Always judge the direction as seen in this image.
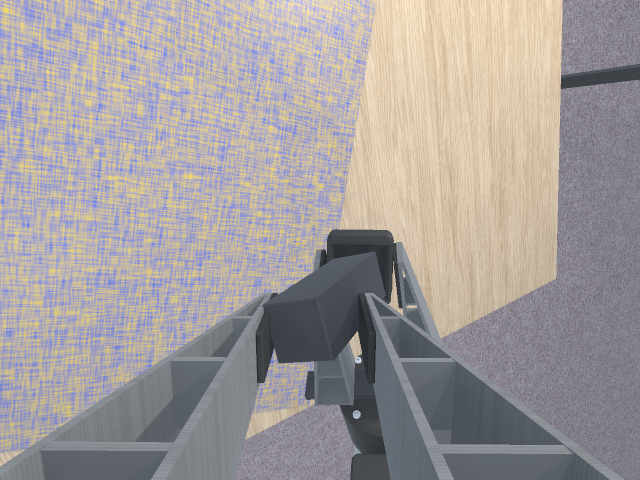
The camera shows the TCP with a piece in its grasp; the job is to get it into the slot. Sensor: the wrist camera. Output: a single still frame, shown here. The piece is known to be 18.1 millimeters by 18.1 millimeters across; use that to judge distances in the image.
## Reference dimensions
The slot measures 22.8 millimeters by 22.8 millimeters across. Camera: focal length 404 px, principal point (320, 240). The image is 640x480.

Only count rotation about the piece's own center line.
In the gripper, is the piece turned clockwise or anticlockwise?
Anticlockwise
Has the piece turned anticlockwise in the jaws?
Yes
